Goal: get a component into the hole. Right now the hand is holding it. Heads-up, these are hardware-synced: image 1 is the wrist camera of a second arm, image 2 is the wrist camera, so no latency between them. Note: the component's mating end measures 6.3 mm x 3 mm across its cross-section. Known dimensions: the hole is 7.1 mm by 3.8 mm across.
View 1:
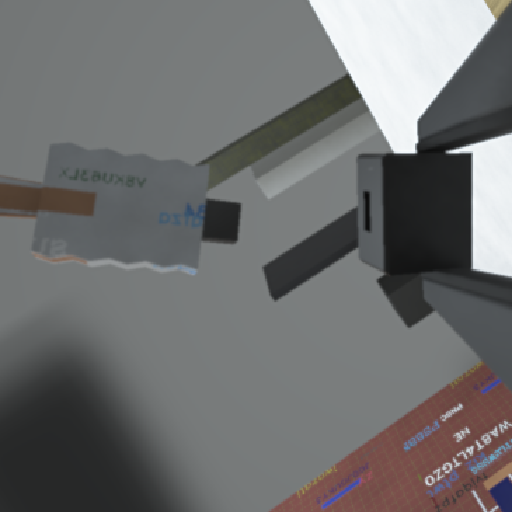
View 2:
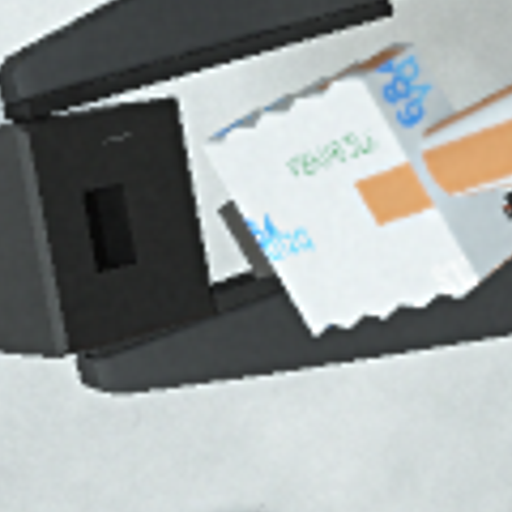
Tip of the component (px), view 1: (238, 224)
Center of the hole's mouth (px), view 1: (367, 211)
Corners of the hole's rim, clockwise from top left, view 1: (363, 190), (370, 191), (370, 232), (364, 230)
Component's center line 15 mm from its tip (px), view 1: (135, 212)
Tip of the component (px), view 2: (250, 235)
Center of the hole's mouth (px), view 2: (109, 227)
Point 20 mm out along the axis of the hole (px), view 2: (226, 225)
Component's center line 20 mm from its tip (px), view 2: (390, 182)
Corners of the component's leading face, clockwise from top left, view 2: (215, 209), (243, 191), (284, 259), (257, 279)
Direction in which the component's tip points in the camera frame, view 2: [-0.60, 0.25, 0.76]
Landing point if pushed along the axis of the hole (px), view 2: (121, 236)
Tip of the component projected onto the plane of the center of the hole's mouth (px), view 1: (368, 217)
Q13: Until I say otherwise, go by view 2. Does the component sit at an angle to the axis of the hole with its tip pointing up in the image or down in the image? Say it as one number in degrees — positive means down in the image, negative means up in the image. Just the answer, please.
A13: +10
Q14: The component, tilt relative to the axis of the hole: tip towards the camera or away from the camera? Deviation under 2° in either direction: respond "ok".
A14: ok
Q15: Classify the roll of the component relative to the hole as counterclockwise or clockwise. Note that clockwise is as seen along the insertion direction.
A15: Counterclockwise
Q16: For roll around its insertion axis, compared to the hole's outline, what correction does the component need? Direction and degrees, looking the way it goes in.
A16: Clockwise 18°
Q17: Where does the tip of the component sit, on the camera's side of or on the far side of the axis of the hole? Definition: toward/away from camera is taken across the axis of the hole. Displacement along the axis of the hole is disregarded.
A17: Far side
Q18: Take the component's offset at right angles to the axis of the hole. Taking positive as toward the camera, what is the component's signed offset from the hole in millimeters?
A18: -1.1 mm
